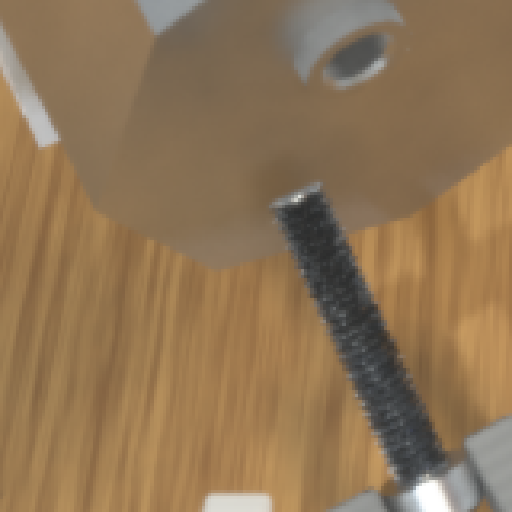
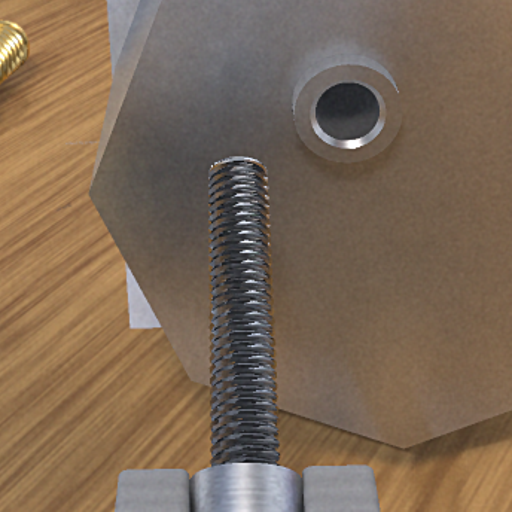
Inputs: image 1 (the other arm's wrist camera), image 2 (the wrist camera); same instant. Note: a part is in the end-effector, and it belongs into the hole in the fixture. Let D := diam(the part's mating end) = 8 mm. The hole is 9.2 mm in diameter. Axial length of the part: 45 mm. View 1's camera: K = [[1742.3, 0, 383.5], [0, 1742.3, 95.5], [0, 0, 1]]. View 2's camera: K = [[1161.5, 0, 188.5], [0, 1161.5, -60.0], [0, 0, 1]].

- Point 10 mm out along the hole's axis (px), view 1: (395,119)
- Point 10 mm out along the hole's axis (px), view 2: (356,147)
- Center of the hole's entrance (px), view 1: (359,61)
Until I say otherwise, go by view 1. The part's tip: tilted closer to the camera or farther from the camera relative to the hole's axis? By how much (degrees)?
30° closer
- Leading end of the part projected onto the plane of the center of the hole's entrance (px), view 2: (236,128)
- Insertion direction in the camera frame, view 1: [-0.47, -0.75, 0.46]
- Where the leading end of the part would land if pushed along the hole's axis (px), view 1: (251,118)
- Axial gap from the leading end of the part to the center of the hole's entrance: 12.6 mm
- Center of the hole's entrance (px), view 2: (348,114)
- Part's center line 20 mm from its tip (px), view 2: (241,315)
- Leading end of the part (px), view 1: (295,194)
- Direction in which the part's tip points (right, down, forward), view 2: [0.01, -0.74, 0.67]
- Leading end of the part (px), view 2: (238,171)
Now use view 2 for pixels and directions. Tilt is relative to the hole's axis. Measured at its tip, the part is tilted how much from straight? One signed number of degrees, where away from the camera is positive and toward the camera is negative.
-30°
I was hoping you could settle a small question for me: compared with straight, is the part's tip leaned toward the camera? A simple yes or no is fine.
Yes
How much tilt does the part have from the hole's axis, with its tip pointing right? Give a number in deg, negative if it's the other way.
3
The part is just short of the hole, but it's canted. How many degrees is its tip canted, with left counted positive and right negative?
-3°
